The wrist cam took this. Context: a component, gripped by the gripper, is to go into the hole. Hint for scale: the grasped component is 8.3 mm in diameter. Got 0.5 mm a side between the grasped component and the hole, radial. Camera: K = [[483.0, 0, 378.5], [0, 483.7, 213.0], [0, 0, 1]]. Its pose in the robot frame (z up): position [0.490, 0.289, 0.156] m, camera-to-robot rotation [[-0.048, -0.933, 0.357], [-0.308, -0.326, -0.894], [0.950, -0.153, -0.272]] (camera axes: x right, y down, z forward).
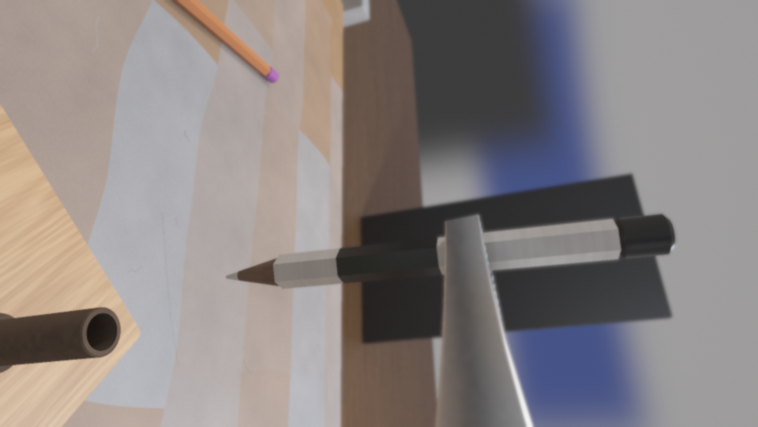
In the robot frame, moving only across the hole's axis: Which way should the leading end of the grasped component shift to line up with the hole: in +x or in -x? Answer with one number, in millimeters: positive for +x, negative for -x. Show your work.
Move down in the image ≈ 9.7 mm, along [-0.97, -0.24, 0.00]
Move away from the camera ≈ -8.6 mm, along [0.24, -0.97, 0.00]
x: 9.7 × -0.97 + -8.6 × 0.24 = -11.5 mm
Final answer: -11.5
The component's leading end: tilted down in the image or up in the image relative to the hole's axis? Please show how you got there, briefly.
Leading end at (226, 277)
50 mm back along its center line: (423, 257)
If it were straight, that would be at (421, 250)
The difference has a component of 7.0 px down in the image
At about 4.5 px/mm, that's 7.0 / 4.5 = 1.6 mm
Its rear end leans asin(1.6 / 50) = 2° that way, so its leading end points up in the image
Final answer: up
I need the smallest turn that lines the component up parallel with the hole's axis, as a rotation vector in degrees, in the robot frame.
[-2, 1, 0]
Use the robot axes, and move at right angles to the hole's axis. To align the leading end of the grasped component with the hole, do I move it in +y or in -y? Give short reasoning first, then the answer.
Move down in the image ≈ 9.7 mm, along [-0.97, -0.24, 0.00]
Move away from the camera ≈ -8.6 mm, along [0.24, -0.97, 0.00]
y: 9.7 × -0.24 + -8.6 × -0.97 = 6.0 mm
Final answer: +y
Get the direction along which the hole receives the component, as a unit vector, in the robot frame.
[0.00, 0.00, -1.00]
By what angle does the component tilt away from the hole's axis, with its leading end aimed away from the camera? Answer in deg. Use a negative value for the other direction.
-2
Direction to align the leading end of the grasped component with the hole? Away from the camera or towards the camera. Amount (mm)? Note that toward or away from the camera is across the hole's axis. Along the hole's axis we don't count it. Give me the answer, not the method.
8.6 mm towards
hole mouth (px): (102, 331)
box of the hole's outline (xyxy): [86, 312, 117, 350]
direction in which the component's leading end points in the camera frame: [-0.96, 0.12, 0.25]
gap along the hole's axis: 30.6 mm
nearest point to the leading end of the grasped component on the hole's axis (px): (208, 320)
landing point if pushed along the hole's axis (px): (127, 290)
